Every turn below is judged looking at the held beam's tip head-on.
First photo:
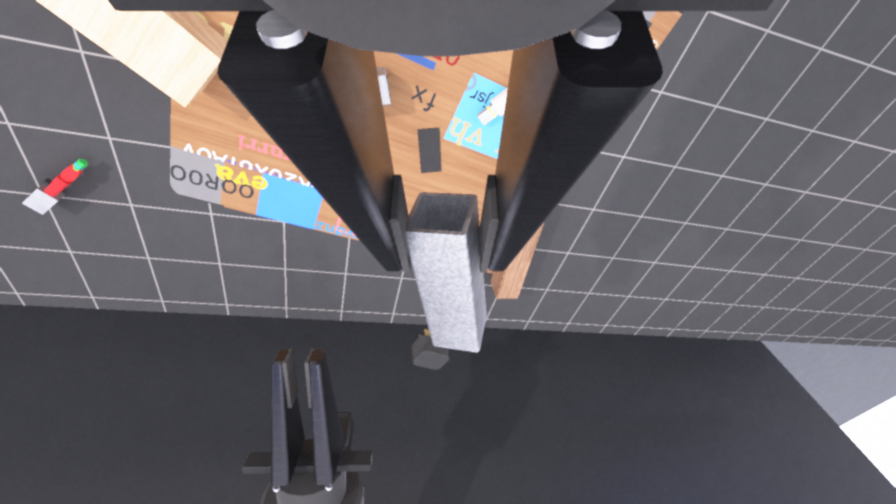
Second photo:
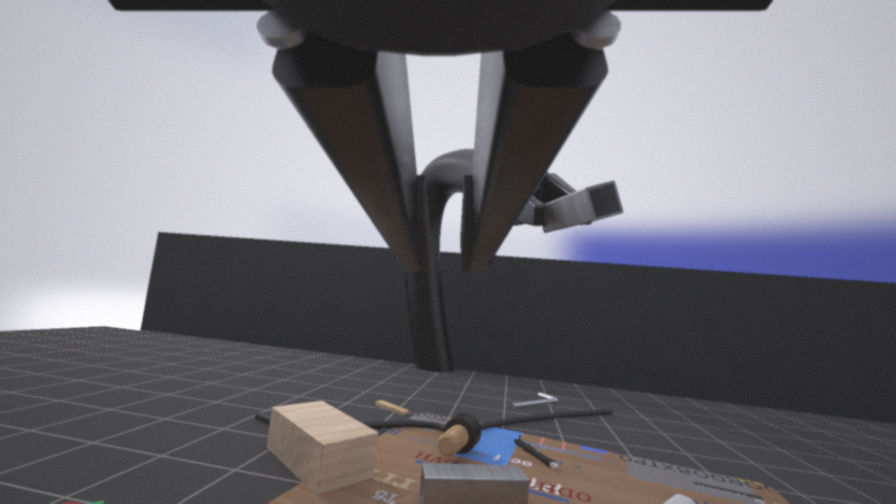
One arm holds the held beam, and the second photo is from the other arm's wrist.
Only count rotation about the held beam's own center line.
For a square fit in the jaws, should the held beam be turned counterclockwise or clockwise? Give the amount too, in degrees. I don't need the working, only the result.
13.3 deg clockwise

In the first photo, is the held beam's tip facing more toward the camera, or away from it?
away

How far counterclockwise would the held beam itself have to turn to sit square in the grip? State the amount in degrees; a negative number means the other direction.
-13.3
